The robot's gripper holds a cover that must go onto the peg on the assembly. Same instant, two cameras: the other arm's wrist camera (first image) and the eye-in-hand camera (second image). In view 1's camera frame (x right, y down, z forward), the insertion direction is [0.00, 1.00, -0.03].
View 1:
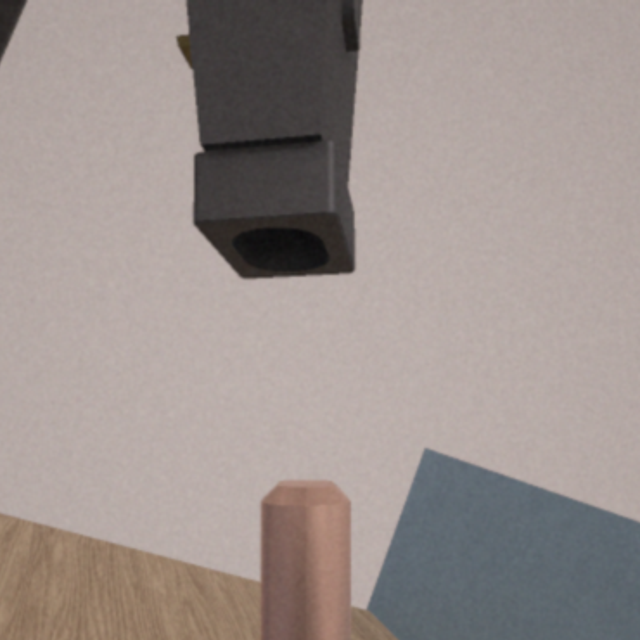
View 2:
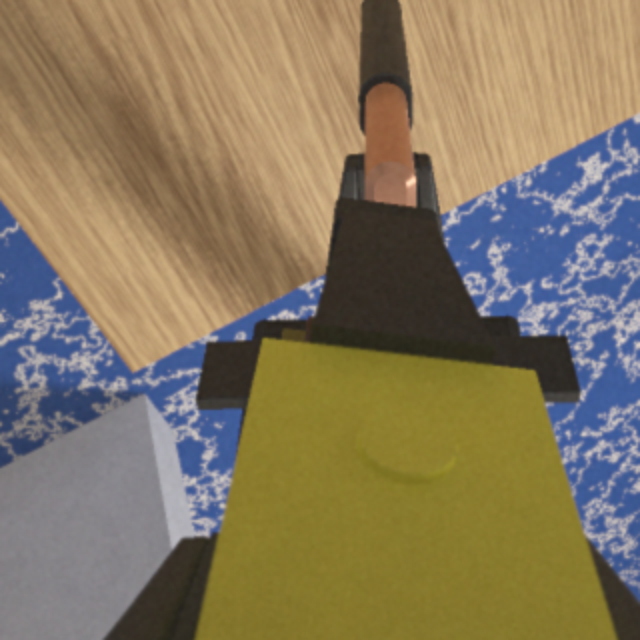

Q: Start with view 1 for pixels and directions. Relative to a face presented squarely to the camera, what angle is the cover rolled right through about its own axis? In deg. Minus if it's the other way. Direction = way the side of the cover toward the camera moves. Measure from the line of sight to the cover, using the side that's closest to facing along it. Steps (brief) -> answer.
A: Across its leading end, its midline runs from (218, 255) to (348, 247)
Square to the camera, that would run from (216, 251) to (348, 252)
So it's rolled about 11° left
=> -11
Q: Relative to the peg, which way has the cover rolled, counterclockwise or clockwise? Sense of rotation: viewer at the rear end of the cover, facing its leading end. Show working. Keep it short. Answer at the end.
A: Across its leading end, its midline runs from (218, 255) to (348, 247)
Matched to the peg, that would run from (216, 252) to (348, 251)
So it's rolled about 9° clockwise
=> clockwise
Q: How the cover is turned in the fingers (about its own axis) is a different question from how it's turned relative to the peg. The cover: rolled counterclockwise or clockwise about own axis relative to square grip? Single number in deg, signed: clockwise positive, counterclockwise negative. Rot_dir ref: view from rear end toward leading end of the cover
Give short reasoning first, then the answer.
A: Across its leading end, its midline runs from (218, 255) to (348, 247)
Square in the fingers, that would run from (216, 252) to (348, 251)
So it's rolled about 9° clockwise
=> 9
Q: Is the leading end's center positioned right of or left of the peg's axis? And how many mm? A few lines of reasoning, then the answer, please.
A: Leading end at (282, 251), peg at (305, 483)
Gap along the axis ≈ 30.8 mm
Pushed straight on, it lands at (282, 480)
Its miss has a component of 23.8 px left
Scale that way ≈ 7.66 px/mm
Offset = 23.8 / 7.66 = 3.1 mm
=> left, 3.1 mm
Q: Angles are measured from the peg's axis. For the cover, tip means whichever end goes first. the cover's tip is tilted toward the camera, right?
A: yes
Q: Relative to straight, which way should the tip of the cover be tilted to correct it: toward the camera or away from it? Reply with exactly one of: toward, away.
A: away
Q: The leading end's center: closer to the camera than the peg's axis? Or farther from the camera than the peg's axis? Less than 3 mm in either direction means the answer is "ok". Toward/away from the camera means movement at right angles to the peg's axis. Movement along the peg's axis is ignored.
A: farther
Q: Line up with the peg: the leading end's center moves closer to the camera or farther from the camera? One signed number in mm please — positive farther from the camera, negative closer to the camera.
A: -3.9
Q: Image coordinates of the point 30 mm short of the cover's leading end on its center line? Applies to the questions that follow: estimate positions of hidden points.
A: (282, 40)
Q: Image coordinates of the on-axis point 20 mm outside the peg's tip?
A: (306, 326)
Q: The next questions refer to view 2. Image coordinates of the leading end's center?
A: (377, 263)
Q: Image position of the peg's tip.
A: (390, 202)
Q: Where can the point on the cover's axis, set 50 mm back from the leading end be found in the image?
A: (378, 456)
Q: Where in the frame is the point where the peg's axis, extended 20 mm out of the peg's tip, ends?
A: (393, 250)
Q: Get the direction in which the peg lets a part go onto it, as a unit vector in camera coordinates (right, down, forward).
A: [-0.02, -0.49, 0.87]
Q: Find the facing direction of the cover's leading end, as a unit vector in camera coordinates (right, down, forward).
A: [-0.02, -0.43, 0.90]
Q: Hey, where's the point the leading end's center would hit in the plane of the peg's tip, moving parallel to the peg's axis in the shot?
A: (375, 186)
